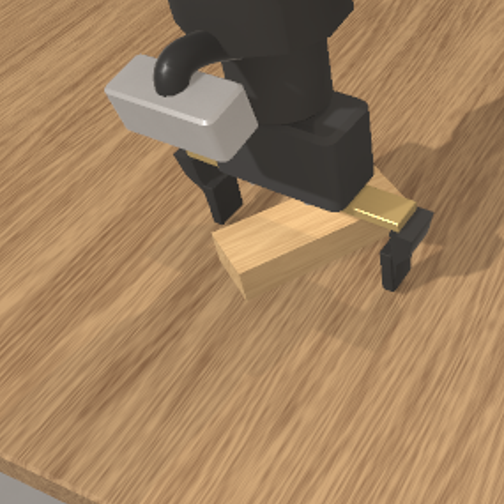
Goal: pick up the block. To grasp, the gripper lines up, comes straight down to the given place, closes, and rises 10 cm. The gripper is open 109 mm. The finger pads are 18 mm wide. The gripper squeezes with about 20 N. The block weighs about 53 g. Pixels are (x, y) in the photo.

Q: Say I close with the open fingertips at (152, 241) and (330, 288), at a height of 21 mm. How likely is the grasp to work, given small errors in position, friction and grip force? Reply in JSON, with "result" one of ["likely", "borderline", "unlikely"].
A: {"result": "unlikely"}
